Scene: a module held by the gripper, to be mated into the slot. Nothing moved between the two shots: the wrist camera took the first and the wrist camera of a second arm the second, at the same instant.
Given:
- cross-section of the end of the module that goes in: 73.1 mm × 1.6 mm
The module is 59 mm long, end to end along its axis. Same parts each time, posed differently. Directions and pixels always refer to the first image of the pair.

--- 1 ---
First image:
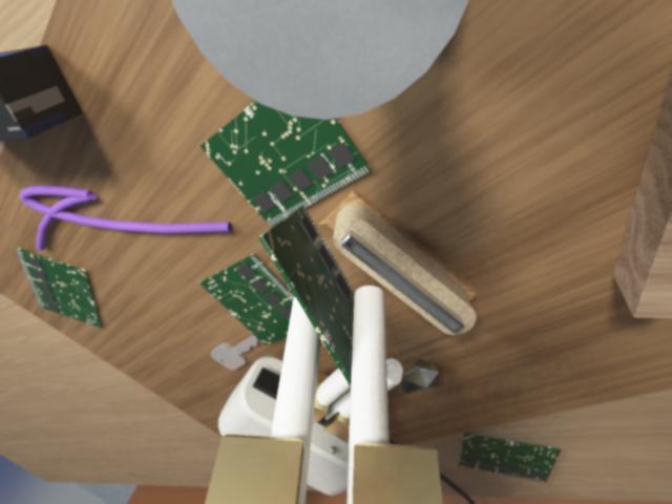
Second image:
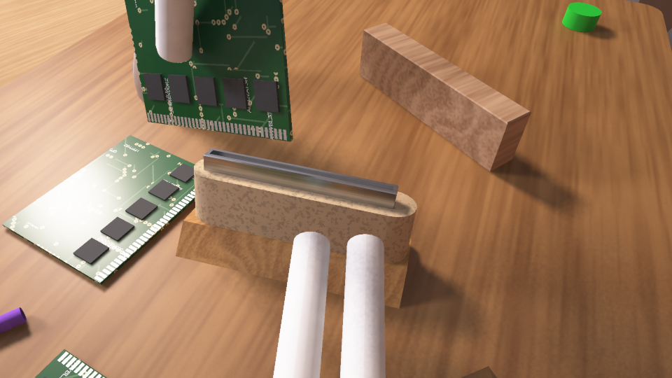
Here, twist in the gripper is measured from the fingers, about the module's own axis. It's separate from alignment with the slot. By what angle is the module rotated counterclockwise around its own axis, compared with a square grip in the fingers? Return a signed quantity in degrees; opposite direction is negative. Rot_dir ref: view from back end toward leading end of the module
31
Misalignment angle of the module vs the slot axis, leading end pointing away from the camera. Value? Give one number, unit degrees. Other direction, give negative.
11
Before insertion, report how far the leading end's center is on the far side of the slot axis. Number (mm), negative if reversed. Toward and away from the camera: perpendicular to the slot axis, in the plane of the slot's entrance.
-16.9
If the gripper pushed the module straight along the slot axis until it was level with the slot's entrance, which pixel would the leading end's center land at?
[344, 261]
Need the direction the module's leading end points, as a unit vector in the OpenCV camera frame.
[0.13, -0.27, 0.95]
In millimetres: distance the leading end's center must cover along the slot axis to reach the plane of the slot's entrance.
13.8 mm

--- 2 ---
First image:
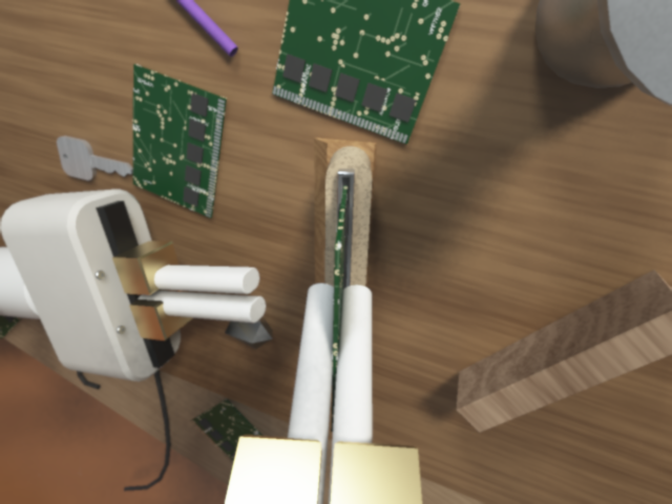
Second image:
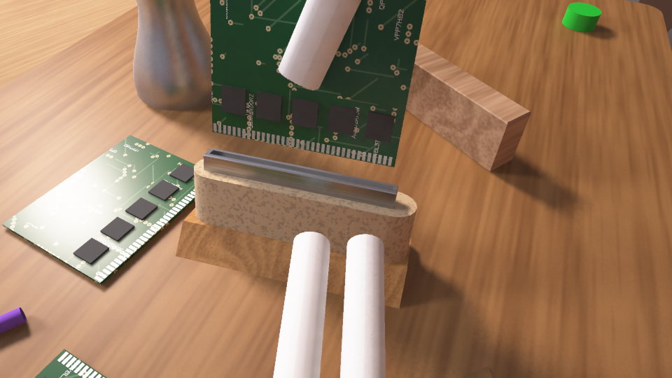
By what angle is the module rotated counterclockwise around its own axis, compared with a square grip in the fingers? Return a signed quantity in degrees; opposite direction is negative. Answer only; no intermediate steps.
0
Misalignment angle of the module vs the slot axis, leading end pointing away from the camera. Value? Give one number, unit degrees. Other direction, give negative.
0
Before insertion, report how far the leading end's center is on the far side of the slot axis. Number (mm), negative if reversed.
0.0
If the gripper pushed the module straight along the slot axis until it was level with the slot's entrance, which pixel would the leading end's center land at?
[343, 255]
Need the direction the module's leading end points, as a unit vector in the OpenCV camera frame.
[0.06, -0.44, 0.89]
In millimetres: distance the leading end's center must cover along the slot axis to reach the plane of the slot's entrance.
9.2 mm

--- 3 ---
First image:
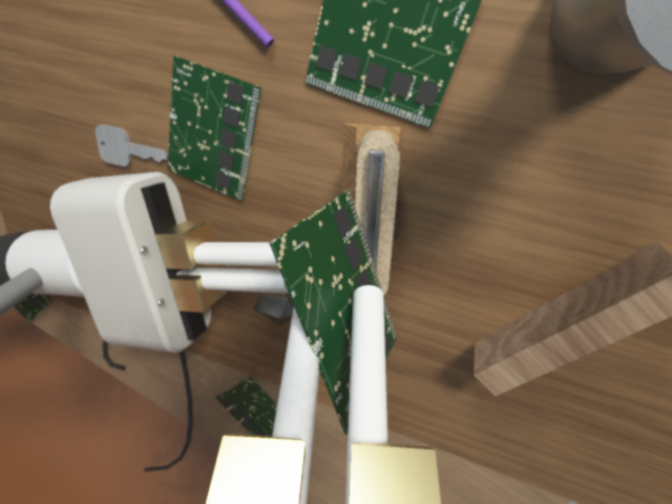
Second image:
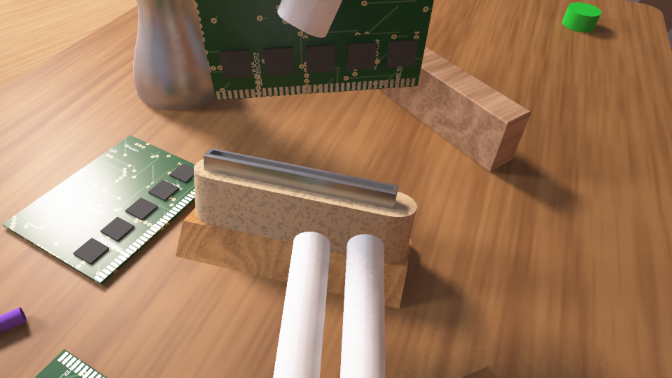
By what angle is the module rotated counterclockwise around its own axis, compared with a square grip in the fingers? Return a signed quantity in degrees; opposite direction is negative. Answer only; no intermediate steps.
22
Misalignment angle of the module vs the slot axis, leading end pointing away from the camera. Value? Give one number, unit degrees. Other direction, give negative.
3
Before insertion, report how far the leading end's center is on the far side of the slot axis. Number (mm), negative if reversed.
4.6
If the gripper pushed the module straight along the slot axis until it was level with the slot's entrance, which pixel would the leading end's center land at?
[371, 237]
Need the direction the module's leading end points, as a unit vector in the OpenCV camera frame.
[0.41, -0.39, 0.82]
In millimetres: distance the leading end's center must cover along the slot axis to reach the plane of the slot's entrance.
32.8 mm
